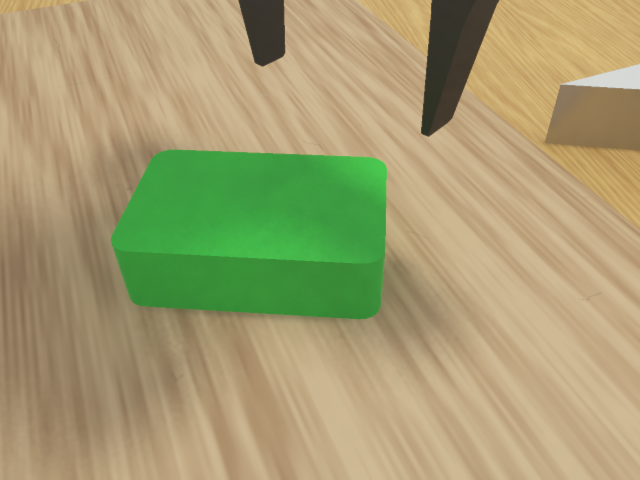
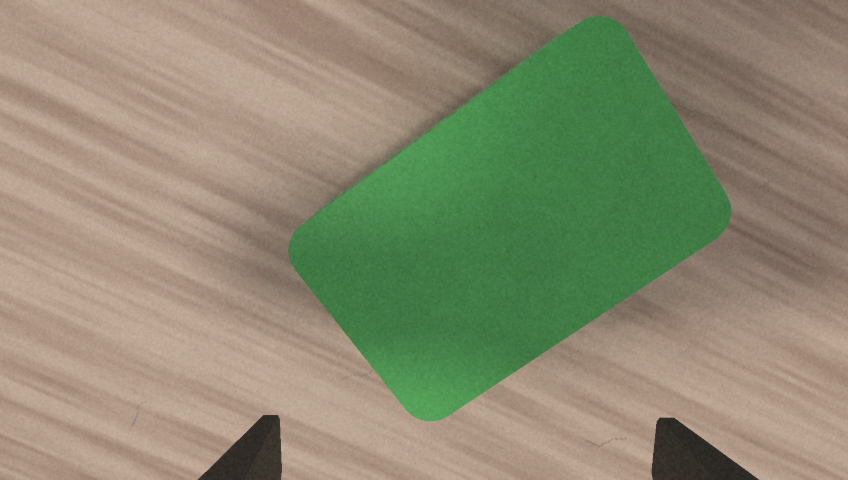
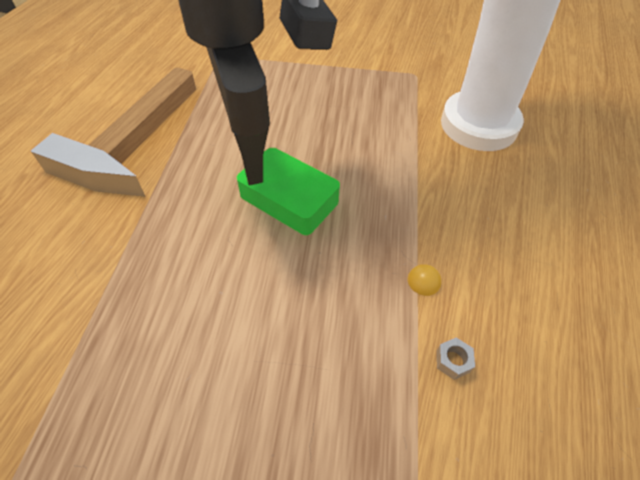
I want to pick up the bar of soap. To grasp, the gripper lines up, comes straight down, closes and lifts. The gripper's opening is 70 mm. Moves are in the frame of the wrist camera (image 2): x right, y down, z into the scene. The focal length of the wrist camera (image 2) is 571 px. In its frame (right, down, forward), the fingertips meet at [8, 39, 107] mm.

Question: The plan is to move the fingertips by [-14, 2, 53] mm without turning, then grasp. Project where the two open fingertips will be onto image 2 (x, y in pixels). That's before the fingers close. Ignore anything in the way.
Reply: [277, 383] and [527, 385]

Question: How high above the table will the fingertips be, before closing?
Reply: 6 mm

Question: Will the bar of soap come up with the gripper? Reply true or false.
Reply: false

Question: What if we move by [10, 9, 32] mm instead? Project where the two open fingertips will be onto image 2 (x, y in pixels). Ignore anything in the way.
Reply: [356, 432] and [642, 434]
